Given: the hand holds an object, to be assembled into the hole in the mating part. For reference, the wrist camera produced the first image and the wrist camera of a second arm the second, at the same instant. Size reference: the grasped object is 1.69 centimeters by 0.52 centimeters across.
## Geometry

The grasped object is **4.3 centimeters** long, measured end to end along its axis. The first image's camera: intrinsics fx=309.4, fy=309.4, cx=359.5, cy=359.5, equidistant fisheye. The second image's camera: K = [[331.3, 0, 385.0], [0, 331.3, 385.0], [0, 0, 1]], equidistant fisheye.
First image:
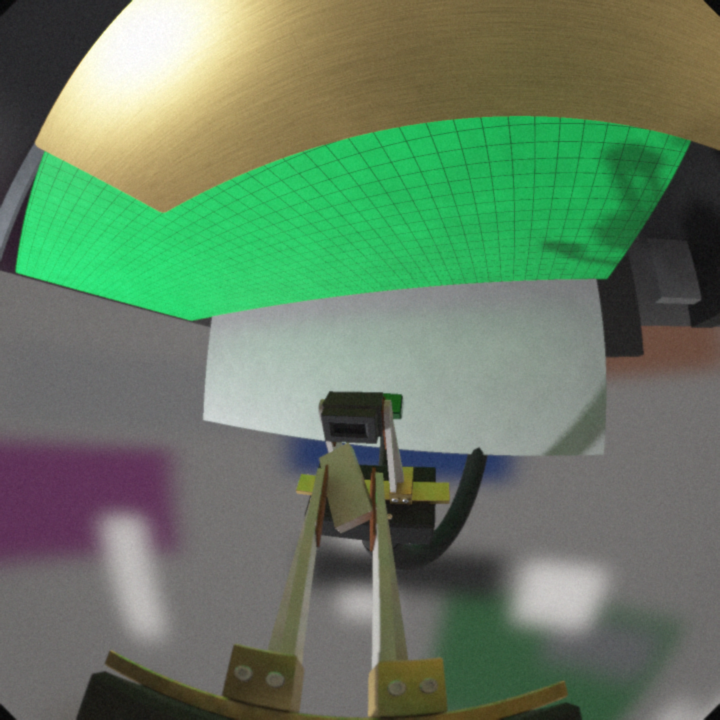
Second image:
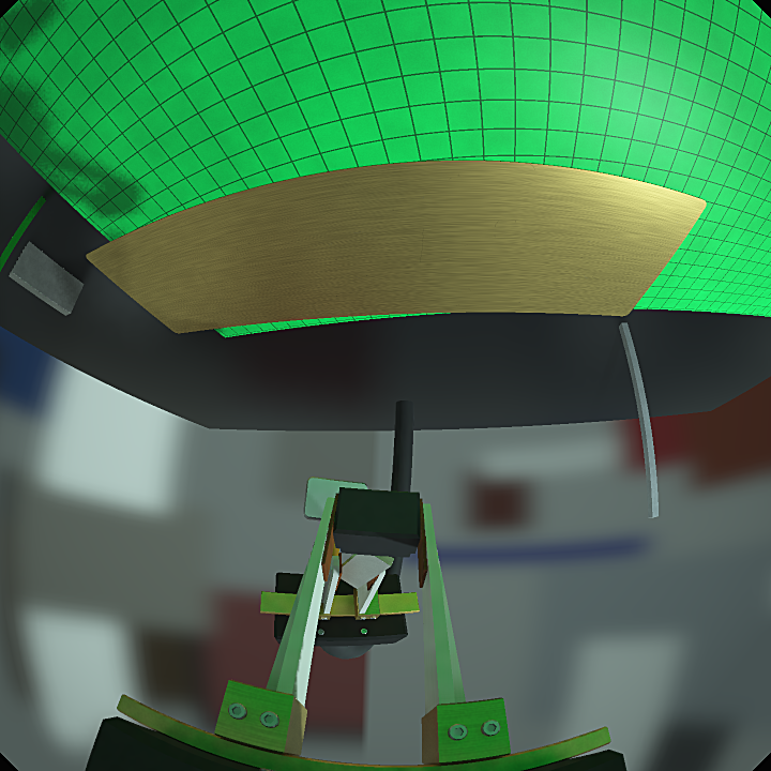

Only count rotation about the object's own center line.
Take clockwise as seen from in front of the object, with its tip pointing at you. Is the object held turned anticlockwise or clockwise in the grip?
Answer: Clockwise
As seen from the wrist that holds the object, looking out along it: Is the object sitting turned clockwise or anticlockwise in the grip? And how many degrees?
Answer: Anticlockwise, 30.8°
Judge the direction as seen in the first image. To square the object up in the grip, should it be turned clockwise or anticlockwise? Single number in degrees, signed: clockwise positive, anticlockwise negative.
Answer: 30.8
